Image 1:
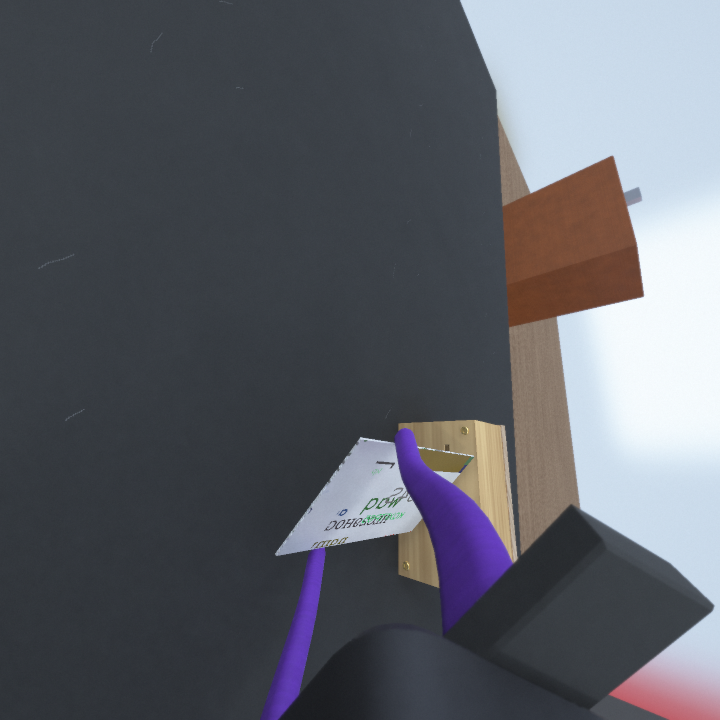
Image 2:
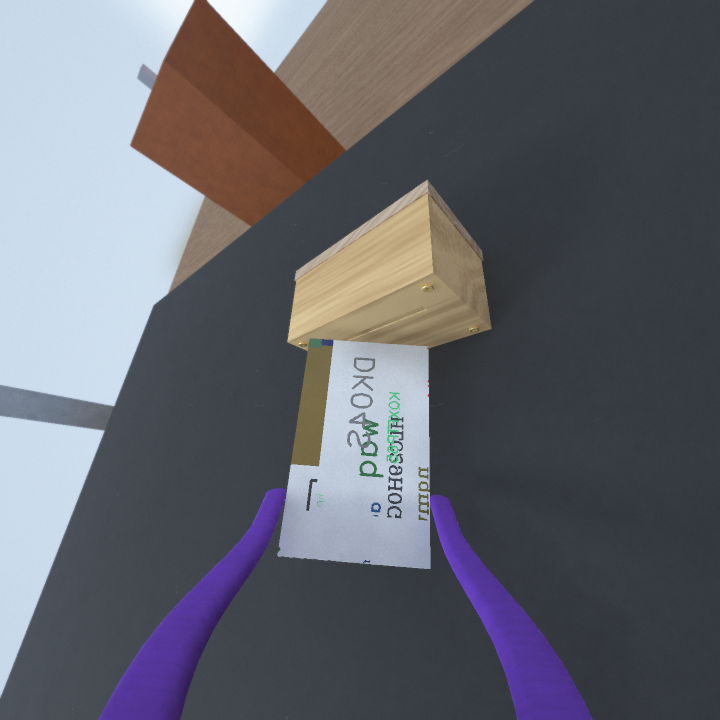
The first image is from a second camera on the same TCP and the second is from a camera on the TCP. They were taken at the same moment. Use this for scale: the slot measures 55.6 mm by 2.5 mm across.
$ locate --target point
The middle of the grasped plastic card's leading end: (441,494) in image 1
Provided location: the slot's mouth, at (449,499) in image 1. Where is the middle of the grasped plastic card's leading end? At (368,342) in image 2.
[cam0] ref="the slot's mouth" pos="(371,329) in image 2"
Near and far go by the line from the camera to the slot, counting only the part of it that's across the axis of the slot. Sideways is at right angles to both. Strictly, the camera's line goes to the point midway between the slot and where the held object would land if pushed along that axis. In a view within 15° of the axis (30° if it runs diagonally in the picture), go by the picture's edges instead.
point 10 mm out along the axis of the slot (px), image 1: (439,501)
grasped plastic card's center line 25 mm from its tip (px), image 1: (415,495)
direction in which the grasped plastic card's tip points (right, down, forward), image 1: [0.66, 0.28, 0.69]
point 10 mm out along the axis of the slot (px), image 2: (370,349)
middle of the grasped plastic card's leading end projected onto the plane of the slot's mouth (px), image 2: (369,332)
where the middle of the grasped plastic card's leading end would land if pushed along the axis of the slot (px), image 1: (445,494)

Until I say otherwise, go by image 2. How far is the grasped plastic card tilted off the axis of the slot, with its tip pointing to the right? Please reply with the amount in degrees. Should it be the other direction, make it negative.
2.1

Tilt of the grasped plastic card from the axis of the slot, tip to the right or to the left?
right

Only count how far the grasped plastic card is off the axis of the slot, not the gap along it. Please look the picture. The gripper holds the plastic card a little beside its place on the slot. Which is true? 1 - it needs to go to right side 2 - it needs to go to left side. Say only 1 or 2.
1

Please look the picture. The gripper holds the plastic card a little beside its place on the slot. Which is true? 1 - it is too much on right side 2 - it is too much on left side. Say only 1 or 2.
2

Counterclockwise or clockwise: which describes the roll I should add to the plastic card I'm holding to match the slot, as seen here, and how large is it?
Counterclockwise, 42.9°.

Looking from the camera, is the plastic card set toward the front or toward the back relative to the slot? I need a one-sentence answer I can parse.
It is set toward the back.

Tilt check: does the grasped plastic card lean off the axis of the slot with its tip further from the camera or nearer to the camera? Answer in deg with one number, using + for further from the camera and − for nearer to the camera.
-1.5

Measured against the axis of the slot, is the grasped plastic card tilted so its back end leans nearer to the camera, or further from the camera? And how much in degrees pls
further, 1.5°

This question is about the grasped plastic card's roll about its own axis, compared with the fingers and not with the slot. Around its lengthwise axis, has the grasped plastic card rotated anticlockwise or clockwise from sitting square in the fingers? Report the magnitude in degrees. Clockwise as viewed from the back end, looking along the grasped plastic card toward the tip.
0.0°
